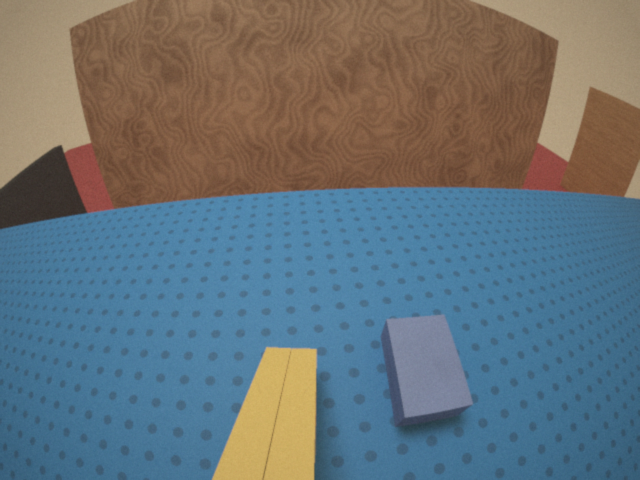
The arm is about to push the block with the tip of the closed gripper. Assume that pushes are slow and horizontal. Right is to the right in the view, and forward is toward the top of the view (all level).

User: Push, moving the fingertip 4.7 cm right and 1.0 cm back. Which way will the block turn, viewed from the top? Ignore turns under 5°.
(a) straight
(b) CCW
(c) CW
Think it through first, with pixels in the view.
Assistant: The push goes from [292, 366] to [415, 385].
In the view, it goes mostly right.
The center of mass is at [423, 368].
The push's line passes below the center of mass.
Pushing right, below the center of mass, turns it counterclockwise.
Answer: b

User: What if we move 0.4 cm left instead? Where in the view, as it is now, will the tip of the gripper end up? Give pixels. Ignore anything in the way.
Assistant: [282, 366]
